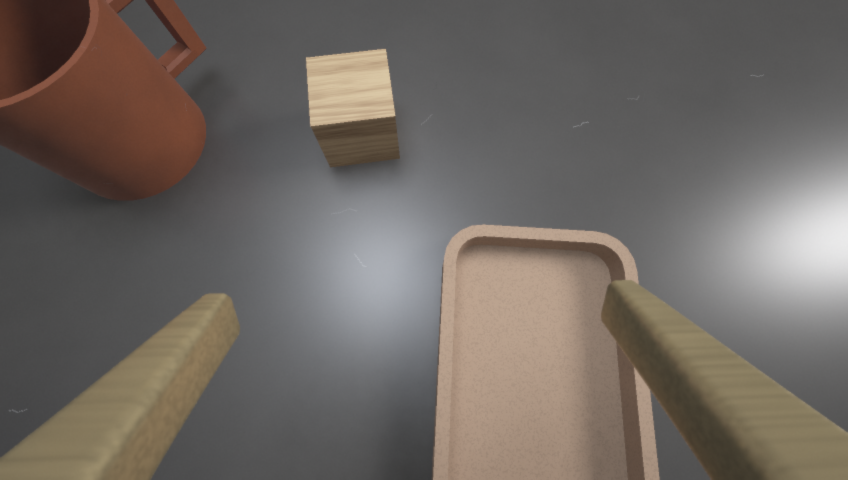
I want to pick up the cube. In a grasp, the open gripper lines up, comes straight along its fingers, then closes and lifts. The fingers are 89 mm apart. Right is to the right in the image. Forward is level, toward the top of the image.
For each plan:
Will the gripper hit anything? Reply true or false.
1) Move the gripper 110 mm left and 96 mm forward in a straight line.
false
